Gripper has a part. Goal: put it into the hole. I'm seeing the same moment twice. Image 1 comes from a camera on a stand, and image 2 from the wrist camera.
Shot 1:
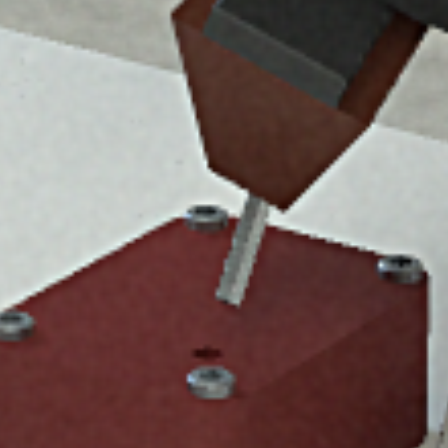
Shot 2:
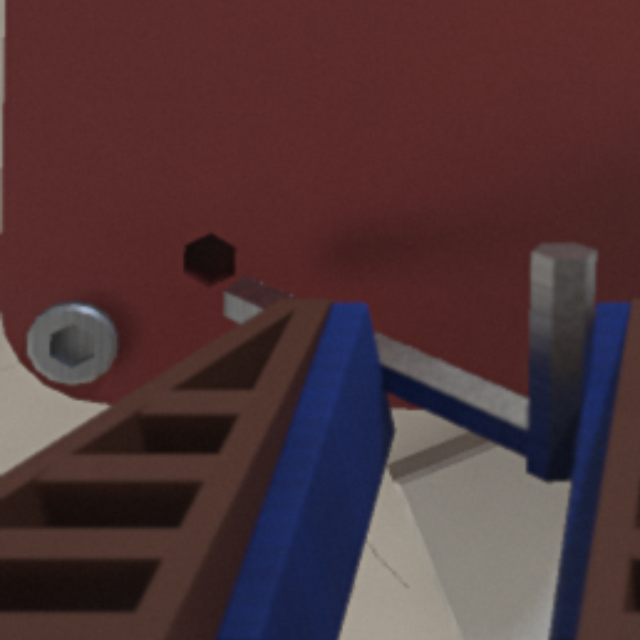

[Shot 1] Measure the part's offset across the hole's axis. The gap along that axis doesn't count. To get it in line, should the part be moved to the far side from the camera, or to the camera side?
To the camera side, 1 mm.
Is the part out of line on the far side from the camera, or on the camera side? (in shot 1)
On the far side from the camera, 1 mm.
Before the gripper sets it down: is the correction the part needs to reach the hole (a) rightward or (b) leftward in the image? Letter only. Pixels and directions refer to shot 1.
b
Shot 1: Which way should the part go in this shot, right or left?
It should go left.
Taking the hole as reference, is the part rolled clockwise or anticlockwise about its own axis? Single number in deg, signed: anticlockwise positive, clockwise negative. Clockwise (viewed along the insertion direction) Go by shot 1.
6
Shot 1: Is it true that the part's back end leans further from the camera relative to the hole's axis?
yes
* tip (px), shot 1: (226,303)
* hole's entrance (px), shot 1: (207,353)
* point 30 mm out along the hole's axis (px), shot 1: (209,153)
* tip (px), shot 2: (242,298)
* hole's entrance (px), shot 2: (210,260)
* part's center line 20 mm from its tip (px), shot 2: (396,368)
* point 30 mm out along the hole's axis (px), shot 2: (216,350)
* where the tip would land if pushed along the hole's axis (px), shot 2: (240,280)
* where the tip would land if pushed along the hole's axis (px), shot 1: (226,350)
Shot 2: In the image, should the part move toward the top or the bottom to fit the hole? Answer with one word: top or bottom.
top
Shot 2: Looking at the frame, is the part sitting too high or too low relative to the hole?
Too low
